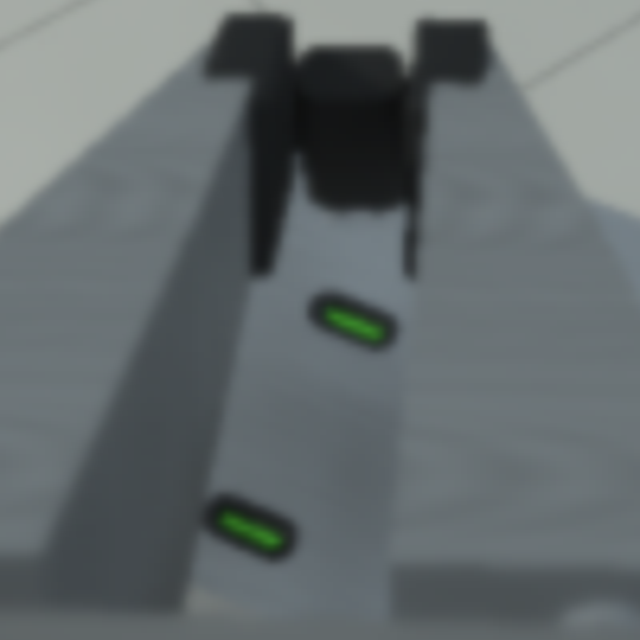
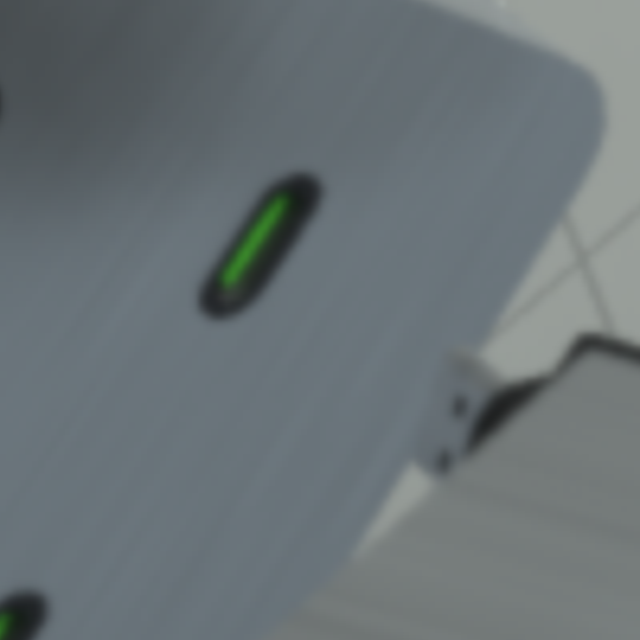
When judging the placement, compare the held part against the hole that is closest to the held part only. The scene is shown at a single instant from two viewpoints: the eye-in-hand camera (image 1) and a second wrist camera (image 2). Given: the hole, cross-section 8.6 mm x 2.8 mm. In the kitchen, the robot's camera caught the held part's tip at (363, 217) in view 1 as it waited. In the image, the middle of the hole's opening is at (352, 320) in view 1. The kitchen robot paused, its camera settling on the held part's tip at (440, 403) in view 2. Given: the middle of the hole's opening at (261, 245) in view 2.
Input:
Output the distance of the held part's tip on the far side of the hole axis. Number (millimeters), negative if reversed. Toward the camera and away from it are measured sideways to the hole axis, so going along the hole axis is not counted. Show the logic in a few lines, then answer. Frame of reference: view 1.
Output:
View 1: tip at (363, 217), hole at (352, 320)
View 2: tip at (440, 403), hole at (261, 245)
Let g be the gap along the axis, d the offset away from view 1's camera, and s the offset to the right in view 1
s ≈ 1.4 mm
In view 1 it looks 10.8 mm out along the axis: 0.42 g + 0.91 d - 0.01 s = 10.8
In view 2 it looks 15.7 mm out along the axis: 0.69 g + 0.5 d + 0.52 s = 15.7
Solving: g = 19.7 mm, d = 2.8 mm
=> 2.8
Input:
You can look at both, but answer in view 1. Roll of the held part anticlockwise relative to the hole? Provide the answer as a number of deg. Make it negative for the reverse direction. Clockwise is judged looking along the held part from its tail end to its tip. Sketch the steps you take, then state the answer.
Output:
Across its tip, its midline runs from (324, 216) to (401, 218)
Matched to the hole, that would run from (328, 204) to (398, 230)
So it's rolled about 22° anticlockwise
=> 22
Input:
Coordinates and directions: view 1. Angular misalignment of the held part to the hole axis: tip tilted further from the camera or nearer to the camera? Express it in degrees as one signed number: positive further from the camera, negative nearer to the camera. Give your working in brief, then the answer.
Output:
Tip at (363, 217)
20 mm back along its center line: (354, 117)
If it were straight, that would be at (361, 119)
The difference has a component of 2.9 px further from the camera
At about 8.84 px/mm, that's 2.9 / 8.84 = 0.3 mm
Its tail end leans asin(0.3 / 20) = 1° that way, so its tip points nearer to the camera
=> -1
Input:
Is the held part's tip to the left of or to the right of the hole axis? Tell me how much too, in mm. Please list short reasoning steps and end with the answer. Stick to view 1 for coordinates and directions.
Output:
Tip at (363, 217), hole at (352, 320)
Gap along the axis ≈ 19.8 mm
Pushed straight in, it lands at (364, 298)
Its miss has a component of 11.9 px to the right
Scale that way ≈ 8.75 px/mm
Offset = 11.9 / 8.75 = 1.4 mm
=> right, 1.4 mm
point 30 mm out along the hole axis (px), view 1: (349, 193)
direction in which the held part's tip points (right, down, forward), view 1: [0.00, 0.55, 0.83]
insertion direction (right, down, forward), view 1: [-0.03, 0.54, 0.84]
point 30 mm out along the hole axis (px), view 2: (495, 486)
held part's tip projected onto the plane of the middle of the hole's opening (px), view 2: (293, 254)
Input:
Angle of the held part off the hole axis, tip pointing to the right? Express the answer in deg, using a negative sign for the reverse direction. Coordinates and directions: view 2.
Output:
-2
